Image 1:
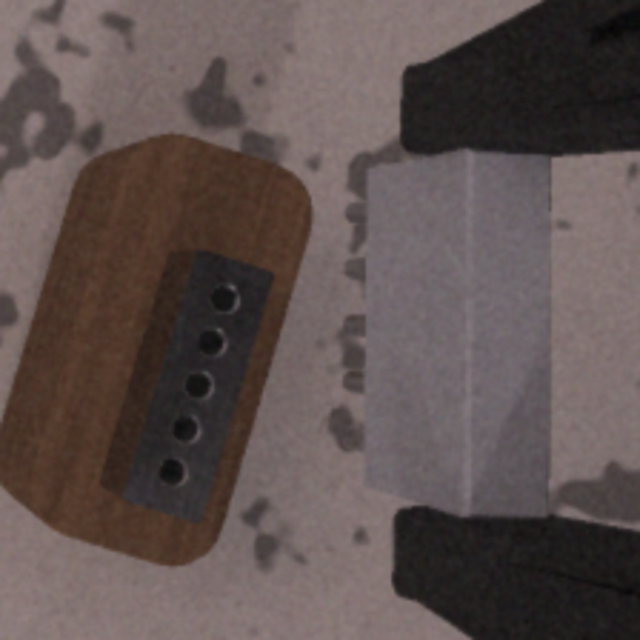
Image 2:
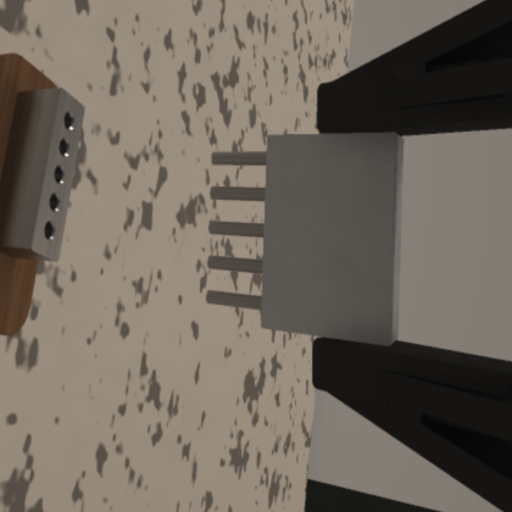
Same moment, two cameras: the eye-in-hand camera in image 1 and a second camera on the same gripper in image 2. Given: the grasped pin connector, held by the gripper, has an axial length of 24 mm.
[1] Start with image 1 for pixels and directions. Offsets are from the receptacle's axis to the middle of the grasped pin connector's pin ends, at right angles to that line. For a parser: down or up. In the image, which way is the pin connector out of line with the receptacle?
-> up
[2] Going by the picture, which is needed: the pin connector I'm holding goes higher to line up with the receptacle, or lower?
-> lower
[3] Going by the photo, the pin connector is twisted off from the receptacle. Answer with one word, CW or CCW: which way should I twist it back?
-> CW
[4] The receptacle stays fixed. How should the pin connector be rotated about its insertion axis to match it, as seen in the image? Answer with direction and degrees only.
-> clockwise 15.4 degrees
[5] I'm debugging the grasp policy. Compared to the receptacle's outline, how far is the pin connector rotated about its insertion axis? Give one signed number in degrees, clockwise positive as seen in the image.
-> -15.4°
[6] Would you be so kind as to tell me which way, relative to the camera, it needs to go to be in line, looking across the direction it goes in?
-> Toward the camera
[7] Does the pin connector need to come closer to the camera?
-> Yes.
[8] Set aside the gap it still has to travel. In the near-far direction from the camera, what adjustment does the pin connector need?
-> Move it nearer the camera.
